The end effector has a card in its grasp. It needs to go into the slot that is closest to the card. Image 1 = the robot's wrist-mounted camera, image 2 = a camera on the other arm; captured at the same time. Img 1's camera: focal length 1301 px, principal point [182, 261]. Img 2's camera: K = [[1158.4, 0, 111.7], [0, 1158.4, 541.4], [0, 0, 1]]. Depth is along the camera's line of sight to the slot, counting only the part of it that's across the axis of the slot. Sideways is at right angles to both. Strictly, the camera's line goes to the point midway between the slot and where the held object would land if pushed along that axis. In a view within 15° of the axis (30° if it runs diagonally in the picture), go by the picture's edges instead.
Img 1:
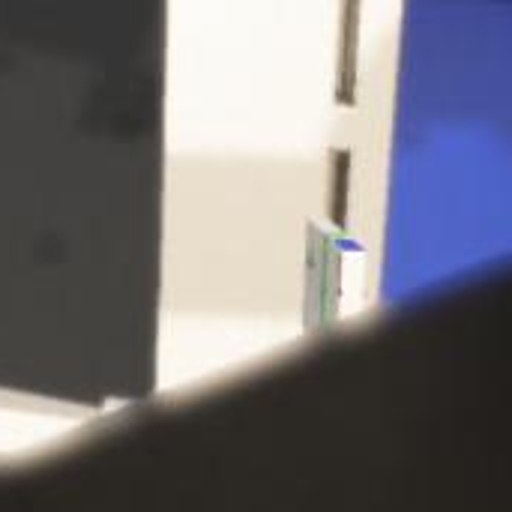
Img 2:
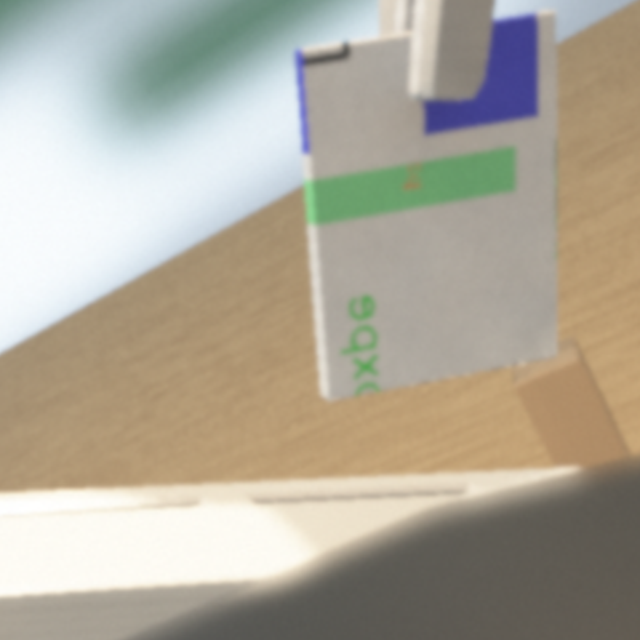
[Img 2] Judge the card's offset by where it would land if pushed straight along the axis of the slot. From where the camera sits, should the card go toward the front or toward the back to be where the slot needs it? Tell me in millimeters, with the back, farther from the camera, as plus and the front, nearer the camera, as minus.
+1.6 mm
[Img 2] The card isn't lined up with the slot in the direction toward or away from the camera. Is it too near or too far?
Too near
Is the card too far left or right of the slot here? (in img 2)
right
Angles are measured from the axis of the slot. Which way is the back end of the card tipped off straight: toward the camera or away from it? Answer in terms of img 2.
The back end is tipped toward the camera.
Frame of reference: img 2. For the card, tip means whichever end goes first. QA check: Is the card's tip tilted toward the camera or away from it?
The tip is tilted 4° away from the camera.
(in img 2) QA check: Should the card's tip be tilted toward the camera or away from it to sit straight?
The tip should be tilted 4° toward the camera.
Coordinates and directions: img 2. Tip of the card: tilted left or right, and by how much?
Right by 8°
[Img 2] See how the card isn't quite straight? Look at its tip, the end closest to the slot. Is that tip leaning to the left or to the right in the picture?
Right
